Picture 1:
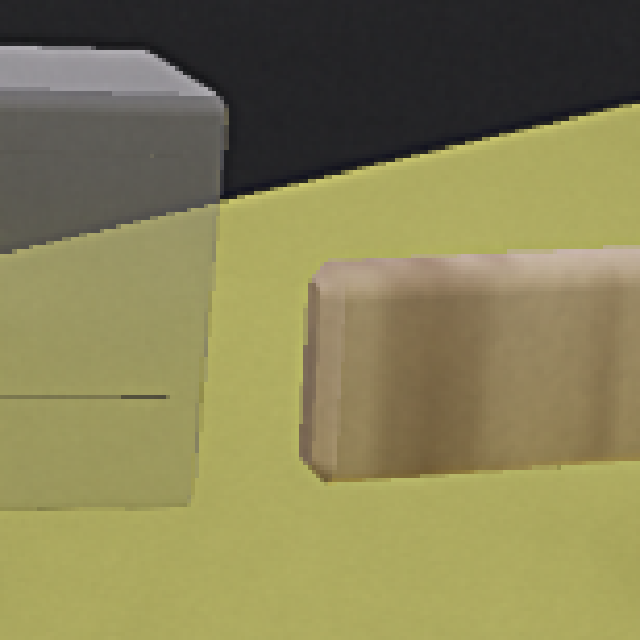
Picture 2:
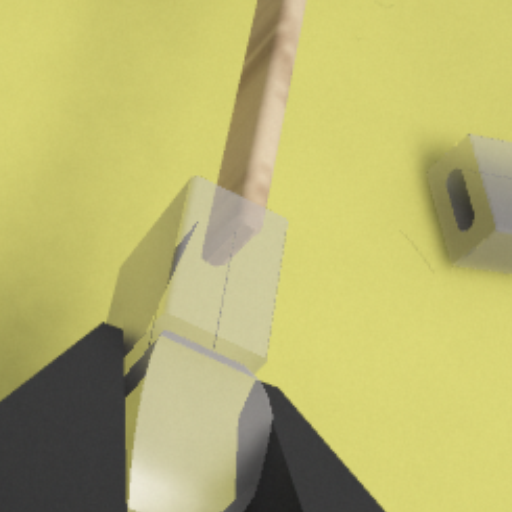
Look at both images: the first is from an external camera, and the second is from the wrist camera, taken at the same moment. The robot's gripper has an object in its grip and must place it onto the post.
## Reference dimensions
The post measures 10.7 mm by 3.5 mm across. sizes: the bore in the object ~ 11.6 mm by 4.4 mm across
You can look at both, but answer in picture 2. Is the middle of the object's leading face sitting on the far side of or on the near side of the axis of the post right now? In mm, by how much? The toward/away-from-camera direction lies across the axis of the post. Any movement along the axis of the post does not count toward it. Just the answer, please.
5.2 mm to the near side
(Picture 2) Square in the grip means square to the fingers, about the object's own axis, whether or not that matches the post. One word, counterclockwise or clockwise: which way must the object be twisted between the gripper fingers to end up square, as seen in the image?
counterclockwise
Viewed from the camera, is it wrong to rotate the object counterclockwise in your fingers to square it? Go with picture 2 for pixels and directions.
No
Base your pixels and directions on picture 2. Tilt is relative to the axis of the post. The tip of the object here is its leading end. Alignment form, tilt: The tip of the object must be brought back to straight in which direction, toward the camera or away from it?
The tip must be brought back 2.9° toward the camera.
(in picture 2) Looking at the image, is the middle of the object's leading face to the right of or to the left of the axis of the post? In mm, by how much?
3.3 mm left
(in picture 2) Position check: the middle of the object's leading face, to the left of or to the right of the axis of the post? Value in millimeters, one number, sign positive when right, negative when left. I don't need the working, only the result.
-3.3
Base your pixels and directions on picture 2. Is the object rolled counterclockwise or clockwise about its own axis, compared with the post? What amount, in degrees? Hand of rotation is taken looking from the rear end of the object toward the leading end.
2.0° counterclockwise
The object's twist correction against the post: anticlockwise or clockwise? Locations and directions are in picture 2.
The twist correction is clockwise.
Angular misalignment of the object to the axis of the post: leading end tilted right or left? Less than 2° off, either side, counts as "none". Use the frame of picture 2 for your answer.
none
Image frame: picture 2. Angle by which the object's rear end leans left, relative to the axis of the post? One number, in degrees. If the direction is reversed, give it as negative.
-0.9
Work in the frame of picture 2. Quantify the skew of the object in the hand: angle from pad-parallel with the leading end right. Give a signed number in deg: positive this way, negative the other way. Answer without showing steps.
-2.6
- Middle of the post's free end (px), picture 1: (309, 373)
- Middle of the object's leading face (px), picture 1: (171, 276)
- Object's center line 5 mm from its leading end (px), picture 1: (65, 275)
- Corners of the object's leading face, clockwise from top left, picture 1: (147, 47), (231, 100), (195, 512), (114, 440)
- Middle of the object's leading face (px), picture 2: (201, 245)
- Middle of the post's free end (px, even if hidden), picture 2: (230, 246)
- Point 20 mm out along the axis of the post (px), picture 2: (202, 380)
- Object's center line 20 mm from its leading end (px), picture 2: (174, 379)
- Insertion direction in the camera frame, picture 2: [0.22, -0.80, 0.56]
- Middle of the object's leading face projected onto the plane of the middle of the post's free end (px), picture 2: (208, 212)
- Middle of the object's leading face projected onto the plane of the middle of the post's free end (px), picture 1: (276, 271)
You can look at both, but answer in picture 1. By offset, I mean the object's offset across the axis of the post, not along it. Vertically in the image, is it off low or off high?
High
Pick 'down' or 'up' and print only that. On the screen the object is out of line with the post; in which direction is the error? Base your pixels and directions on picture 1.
up
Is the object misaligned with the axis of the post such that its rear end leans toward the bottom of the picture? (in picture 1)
No
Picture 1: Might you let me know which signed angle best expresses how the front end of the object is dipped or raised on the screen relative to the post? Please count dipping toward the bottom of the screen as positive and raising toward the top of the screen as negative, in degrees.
+3.0°
